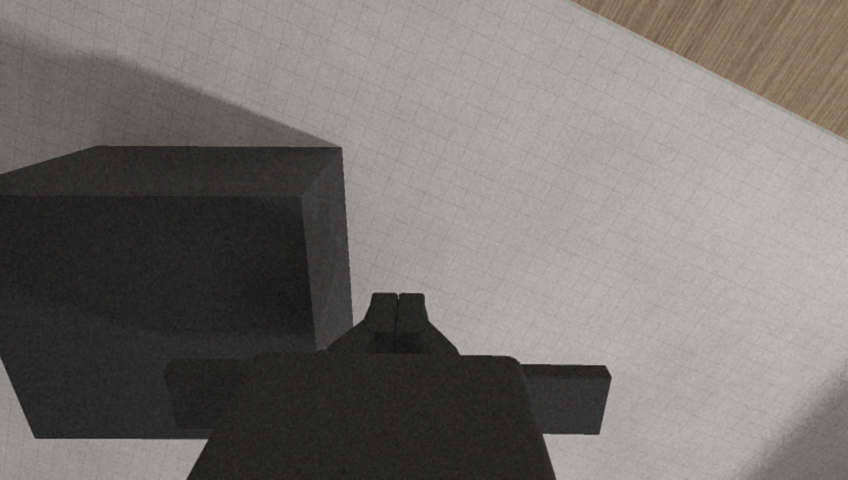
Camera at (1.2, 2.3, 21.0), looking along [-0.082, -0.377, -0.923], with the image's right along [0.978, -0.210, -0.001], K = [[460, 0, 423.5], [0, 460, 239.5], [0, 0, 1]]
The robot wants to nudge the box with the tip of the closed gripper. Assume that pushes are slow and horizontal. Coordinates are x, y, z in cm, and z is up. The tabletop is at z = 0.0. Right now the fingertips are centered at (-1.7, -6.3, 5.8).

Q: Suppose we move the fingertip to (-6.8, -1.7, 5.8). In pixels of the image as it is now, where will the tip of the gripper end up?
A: (226, 221)

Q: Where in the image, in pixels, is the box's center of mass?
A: (201, 280)

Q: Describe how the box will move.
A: It slides, and turns counterclockwise by about 25° (seen from above).

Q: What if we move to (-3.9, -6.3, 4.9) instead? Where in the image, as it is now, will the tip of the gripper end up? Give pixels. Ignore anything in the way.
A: (346, 305)

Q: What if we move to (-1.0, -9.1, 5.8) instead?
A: (431, 361)

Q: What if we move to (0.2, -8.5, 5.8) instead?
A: (457, 344)
